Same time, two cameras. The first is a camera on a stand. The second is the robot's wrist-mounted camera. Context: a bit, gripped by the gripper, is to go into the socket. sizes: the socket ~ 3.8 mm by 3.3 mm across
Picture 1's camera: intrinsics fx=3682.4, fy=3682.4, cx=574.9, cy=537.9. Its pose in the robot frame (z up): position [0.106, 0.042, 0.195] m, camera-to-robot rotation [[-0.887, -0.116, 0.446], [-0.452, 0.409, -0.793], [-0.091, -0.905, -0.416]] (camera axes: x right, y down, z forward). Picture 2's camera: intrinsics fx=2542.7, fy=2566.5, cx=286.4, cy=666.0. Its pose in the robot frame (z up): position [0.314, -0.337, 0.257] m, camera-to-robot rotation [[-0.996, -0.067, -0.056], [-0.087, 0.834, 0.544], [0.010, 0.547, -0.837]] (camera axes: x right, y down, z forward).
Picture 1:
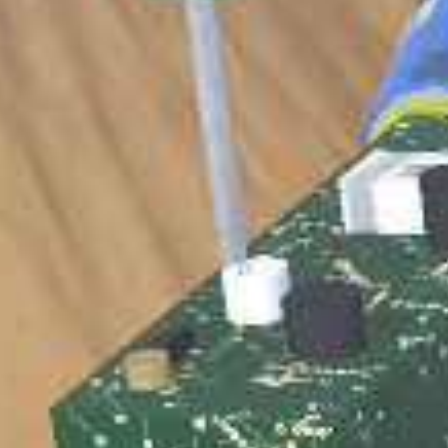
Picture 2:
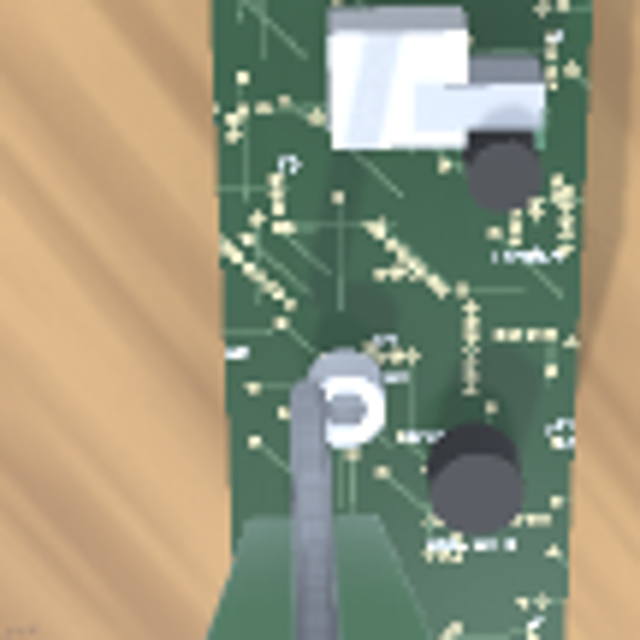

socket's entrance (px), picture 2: (346, 410)
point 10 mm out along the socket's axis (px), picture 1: (241, 172)
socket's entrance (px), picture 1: (254, 269)
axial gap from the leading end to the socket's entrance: 0.1 mm

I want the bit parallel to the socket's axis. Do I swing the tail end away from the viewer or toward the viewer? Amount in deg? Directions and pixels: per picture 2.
0 deg
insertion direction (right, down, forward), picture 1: [0.09, 0.90, 0.42]

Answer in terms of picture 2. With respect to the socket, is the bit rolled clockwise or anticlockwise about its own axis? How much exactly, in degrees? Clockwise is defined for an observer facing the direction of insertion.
Unclear from this view: somewhere between 10 deg clockwise and 32 deg anticlockwise. A closer look or another angle would help.
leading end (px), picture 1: (233, 260)

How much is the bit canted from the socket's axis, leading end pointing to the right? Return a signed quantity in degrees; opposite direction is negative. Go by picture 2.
0
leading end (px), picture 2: (308, 393)
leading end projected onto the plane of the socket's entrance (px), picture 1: (234, 261)
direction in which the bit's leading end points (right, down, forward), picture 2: [-0.01, -0.55, 0.84]

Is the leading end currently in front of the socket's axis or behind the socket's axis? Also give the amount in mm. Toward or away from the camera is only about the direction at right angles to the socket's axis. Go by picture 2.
in front, 1.8 mm
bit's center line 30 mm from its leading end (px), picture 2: (315, 587)
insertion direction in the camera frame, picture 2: [-0.01, -0.55, 0.84]
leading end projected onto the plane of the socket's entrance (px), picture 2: (308, 392)
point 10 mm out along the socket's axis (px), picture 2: (350, 470)
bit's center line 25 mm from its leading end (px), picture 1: (200, 16)

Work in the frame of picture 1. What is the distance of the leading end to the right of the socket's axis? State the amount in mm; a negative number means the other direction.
-1.9

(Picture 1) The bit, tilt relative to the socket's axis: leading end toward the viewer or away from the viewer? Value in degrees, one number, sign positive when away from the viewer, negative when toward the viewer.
0
